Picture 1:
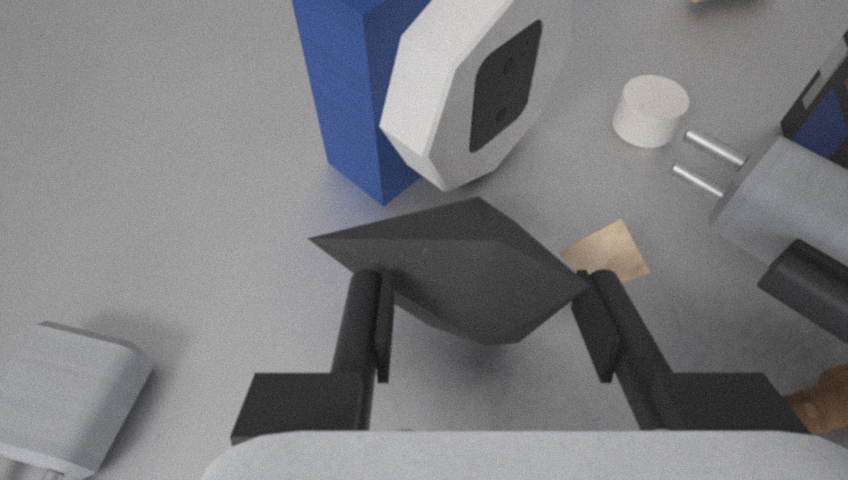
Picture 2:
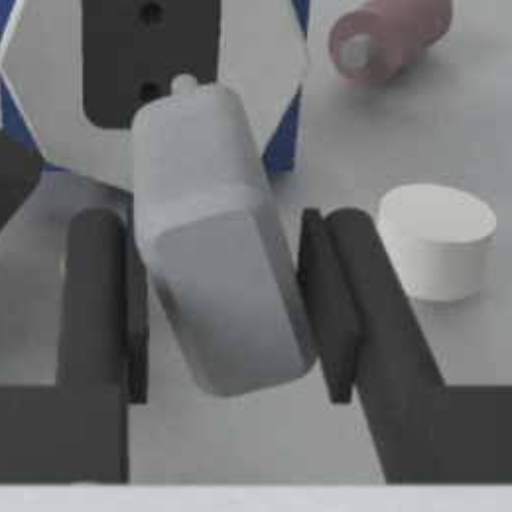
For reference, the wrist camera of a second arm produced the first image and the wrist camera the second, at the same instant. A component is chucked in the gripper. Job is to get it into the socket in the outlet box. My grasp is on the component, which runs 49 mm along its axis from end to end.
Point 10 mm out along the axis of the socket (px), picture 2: (152, 72)
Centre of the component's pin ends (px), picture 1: (679, 150)
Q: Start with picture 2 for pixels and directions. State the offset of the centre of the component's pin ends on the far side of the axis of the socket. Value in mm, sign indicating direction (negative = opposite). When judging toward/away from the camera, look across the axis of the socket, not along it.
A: -5.8
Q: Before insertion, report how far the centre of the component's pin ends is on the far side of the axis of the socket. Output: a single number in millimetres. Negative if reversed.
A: -5.8
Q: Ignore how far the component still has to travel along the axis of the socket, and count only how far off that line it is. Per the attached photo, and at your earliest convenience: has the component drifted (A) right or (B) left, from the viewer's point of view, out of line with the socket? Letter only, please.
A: A
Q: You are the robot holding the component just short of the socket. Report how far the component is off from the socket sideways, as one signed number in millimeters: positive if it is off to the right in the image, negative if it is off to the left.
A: +8.0 mm
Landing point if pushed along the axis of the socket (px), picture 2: (183, 25)
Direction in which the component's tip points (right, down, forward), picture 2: [0.00, -0.48, 0.88]
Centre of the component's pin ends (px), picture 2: (201, 132)
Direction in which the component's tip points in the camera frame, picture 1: [-0.72, -0.58, 0.39]
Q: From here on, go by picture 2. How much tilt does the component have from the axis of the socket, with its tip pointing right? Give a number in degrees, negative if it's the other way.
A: 0.0
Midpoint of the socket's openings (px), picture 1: (504, 90)
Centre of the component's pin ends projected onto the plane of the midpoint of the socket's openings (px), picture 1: (522, 61)
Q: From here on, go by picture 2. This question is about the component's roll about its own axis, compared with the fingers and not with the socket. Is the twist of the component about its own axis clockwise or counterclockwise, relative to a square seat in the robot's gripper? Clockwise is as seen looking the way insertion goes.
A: Counterclockwise
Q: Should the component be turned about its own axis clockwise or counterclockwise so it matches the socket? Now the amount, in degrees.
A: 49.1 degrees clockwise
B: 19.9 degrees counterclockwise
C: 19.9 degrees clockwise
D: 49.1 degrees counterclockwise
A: C
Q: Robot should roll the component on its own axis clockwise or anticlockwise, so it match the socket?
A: clockwise
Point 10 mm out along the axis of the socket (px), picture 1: (531, 106)
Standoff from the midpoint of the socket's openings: 52.1 mm
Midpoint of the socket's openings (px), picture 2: (150, 54)
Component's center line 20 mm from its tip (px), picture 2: (211, 191)
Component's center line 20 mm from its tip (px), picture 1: (752, 192)
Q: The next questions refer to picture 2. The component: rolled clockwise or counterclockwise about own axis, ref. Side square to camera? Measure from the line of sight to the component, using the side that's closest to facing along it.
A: Counterclockwise
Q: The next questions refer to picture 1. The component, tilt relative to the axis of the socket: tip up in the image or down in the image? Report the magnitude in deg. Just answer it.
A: 0.0 degrees
